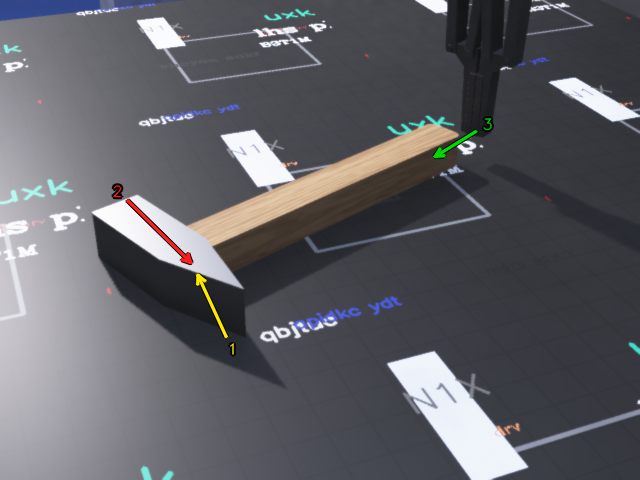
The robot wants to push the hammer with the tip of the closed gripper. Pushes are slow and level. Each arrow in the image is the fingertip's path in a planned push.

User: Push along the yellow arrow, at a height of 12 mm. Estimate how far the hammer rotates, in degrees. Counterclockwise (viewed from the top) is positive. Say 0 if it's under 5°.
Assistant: 15
